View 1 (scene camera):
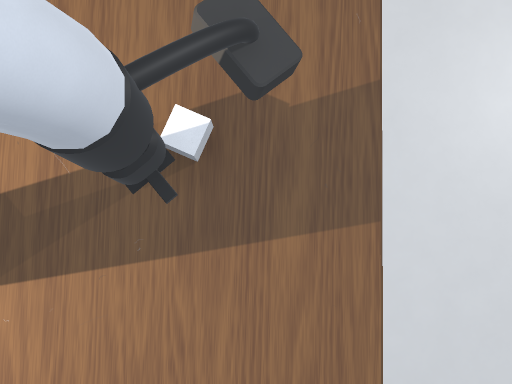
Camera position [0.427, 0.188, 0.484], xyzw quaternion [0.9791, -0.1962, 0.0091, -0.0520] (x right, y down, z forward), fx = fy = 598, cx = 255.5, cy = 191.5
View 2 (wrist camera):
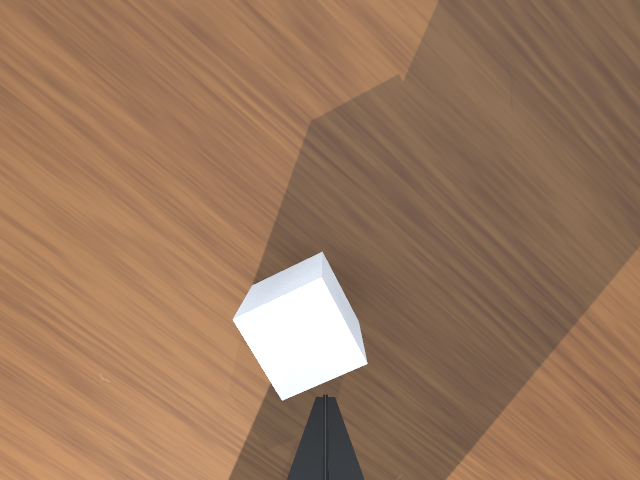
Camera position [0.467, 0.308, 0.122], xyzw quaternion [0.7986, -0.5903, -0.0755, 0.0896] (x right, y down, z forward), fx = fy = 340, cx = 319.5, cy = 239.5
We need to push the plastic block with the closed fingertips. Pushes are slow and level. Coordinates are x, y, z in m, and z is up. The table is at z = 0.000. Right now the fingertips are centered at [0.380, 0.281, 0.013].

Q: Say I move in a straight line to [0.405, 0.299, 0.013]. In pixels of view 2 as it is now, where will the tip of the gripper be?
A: [299, 336]

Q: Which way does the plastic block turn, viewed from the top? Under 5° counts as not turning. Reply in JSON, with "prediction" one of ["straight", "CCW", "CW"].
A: {"prediction": "CW"}
